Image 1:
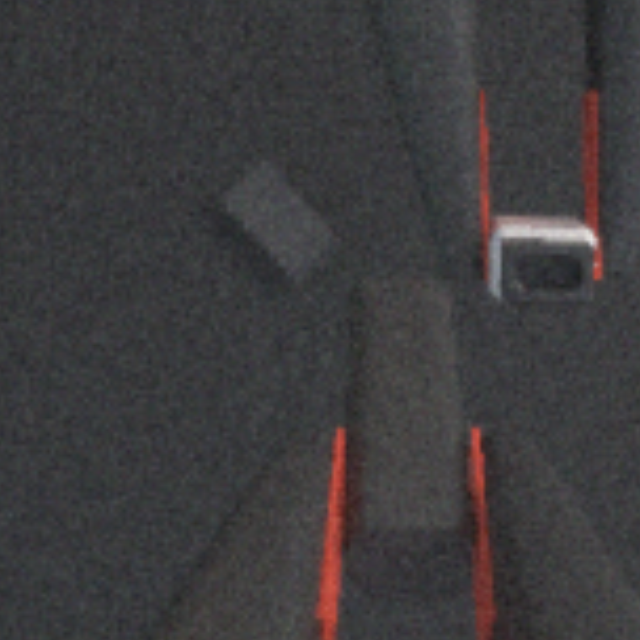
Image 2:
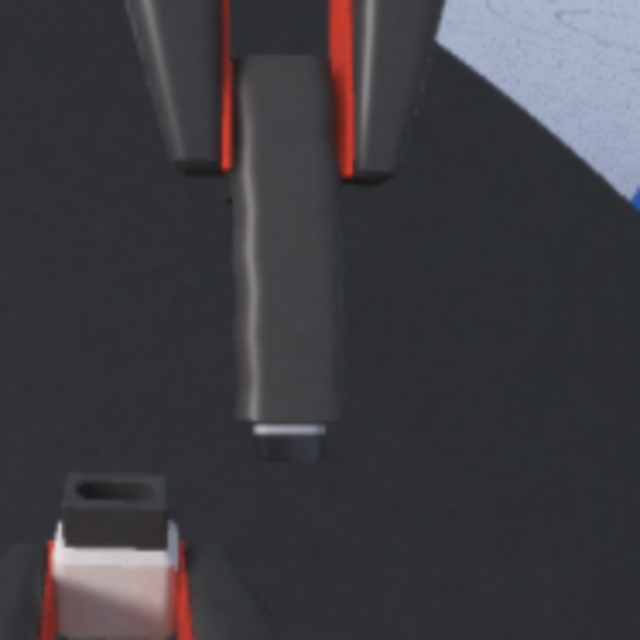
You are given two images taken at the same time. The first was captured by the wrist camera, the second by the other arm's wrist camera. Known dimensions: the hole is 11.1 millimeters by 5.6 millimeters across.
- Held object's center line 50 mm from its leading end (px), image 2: [280, 117]
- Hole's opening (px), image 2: [116, 488]

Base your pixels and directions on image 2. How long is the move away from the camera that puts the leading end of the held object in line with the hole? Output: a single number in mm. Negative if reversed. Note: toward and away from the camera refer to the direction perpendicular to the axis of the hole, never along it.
-4.9

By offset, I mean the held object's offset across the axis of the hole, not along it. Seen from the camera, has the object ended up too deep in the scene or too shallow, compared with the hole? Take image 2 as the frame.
Too deep

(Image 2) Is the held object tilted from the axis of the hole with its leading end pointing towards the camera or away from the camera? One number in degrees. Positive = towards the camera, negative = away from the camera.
+20.0

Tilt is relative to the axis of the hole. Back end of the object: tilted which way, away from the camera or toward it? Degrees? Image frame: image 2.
Away from the camera, 20.0°
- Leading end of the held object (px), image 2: [289, 459]
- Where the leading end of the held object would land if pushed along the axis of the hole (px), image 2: [286, 483]
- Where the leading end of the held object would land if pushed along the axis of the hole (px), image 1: [397, 290]
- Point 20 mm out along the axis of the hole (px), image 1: [566, 301]
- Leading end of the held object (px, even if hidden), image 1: [397, 295]
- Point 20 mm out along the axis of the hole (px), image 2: [116, 356]
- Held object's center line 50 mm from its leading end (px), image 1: [407, 519]
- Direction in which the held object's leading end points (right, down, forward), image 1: [-0.02, -0.66, 0.75]
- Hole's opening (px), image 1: [549, 274]

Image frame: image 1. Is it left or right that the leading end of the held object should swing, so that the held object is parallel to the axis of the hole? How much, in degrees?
Right, 2.8°
